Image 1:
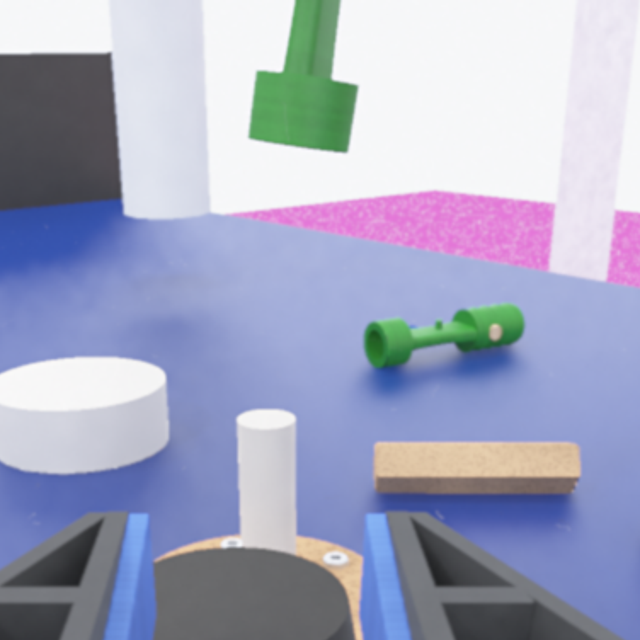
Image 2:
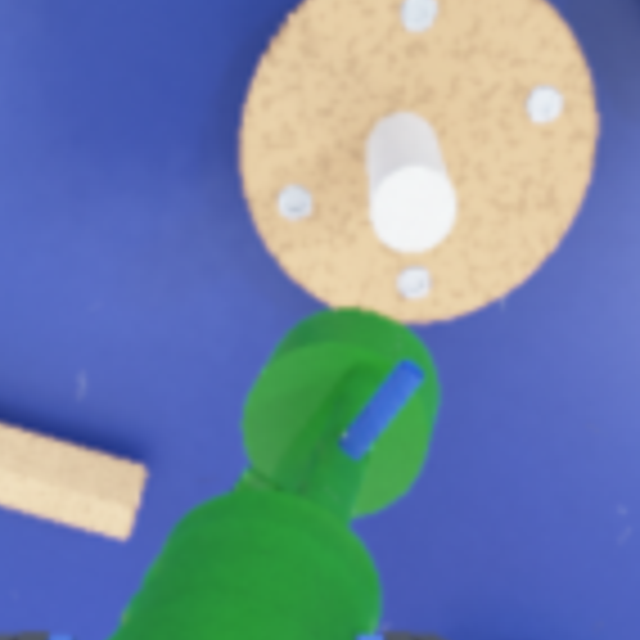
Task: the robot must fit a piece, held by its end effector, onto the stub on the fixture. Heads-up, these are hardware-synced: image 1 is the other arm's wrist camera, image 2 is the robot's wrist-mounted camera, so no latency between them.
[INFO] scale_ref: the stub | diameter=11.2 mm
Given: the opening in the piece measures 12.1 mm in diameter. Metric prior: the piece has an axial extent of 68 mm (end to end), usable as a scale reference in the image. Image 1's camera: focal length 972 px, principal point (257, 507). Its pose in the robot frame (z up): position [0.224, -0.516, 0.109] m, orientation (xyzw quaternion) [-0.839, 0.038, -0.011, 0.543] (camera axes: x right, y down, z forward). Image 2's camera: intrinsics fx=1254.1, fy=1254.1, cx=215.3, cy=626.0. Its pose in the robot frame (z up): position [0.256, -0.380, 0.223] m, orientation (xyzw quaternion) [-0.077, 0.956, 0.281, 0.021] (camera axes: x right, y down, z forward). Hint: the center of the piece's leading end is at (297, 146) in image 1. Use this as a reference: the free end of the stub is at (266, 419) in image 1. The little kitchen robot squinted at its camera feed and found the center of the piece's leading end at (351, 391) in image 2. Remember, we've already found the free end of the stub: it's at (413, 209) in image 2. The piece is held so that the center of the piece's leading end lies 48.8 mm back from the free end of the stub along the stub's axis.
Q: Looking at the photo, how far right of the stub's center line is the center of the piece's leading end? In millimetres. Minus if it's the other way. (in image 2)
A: -9.5

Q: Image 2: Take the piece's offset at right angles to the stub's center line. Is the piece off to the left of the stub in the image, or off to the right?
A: It's off to the left.

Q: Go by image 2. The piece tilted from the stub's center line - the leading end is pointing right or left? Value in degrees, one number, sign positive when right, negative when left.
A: 9

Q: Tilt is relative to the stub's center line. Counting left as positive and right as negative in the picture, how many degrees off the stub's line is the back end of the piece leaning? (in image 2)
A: 9°

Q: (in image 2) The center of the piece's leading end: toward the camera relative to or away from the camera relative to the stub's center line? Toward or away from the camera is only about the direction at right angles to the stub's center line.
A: Away

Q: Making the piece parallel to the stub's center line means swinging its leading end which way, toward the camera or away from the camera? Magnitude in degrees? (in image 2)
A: 2° toward

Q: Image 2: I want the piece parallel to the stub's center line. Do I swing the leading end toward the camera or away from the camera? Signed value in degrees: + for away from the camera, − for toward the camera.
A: -2
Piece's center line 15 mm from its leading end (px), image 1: (310, 55)
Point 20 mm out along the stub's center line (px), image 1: (264, 316)
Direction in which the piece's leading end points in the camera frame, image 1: [-0.13, 0.92, 0.38]
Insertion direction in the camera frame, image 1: [0.02, 0.91, 0.41]
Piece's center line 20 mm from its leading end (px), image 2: (318, 470)
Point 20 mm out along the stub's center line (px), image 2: (421, 251)
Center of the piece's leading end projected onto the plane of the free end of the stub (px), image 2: (348, 259)
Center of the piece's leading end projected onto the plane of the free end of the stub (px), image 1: (299, 404)

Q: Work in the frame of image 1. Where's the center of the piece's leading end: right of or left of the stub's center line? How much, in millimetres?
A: 6.6 mm right

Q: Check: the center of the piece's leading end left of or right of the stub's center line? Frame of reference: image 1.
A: Right
